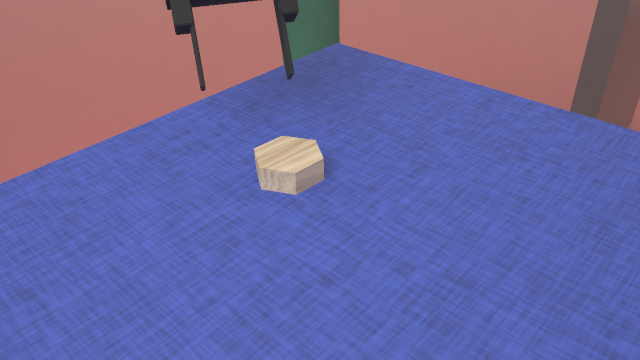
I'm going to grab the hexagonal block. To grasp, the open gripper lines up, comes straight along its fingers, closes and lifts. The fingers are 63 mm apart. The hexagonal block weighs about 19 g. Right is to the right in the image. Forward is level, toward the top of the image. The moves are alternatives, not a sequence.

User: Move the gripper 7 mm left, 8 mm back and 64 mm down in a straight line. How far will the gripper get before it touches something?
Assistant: About 47 mm

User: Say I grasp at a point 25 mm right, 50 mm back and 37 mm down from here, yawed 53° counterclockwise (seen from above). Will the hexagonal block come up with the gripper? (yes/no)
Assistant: yes

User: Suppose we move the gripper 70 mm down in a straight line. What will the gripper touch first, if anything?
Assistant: The table

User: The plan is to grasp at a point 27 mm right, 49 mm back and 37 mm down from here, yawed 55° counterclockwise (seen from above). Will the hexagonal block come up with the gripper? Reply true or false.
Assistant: true

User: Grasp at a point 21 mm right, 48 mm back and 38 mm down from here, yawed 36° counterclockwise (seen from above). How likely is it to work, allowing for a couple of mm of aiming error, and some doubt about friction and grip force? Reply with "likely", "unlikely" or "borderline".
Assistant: borderline

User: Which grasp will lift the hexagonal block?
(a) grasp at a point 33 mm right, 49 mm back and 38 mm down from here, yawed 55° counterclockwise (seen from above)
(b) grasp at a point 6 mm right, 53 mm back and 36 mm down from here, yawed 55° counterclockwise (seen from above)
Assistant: (a)

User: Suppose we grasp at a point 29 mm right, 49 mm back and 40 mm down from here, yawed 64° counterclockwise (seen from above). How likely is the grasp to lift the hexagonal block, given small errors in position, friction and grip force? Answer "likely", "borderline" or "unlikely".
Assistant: likely

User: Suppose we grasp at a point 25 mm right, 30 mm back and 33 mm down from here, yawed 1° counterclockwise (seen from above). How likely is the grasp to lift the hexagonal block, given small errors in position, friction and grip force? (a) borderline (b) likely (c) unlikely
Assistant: c

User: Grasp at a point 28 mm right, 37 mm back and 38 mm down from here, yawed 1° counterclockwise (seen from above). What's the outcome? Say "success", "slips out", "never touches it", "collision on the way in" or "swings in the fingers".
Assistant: success

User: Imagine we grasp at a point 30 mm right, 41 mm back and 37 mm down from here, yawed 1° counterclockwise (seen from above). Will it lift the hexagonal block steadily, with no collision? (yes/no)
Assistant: yes
